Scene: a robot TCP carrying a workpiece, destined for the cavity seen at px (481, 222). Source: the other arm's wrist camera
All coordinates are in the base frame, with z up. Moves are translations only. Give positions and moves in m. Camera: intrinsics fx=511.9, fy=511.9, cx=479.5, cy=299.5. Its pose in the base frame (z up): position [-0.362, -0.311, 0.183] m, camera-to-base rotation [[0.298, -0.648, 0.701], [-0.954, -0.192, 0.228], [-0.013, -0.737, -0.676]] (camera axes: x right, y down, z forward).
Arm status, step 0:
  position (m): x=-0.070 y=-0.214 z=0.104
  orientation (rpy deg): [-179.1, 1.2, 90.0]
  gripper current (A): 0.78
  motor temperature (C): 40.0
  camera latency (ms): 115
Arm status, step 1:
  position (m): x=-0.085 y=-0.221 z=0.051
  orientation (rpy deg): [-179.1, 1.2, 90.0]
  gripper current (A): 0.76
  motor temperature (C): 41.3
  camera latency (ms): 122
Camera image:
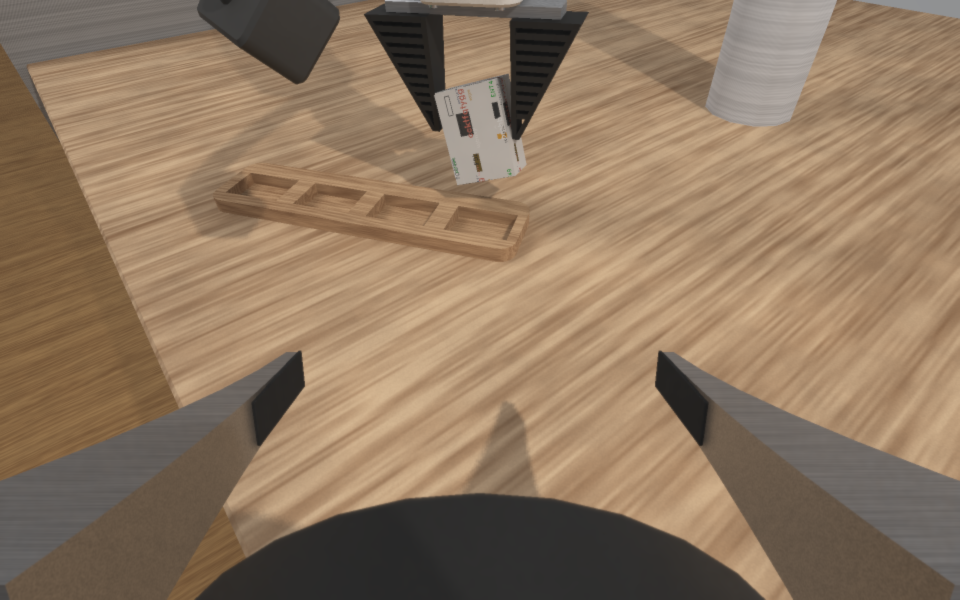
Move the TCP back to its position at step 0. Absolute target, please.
x=-0.070 y=-0.214 z=0.104
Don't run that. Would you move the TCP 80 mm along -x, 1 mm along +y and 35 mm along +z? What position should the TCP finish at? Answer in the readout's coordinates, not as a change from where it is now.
x=-0.165 y=-0.220 z=0.086
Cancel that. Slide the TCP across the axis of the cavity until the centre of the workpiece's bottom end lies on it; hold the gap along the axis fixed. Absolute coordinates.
x=-0.111 y=-0.222 z=0.051
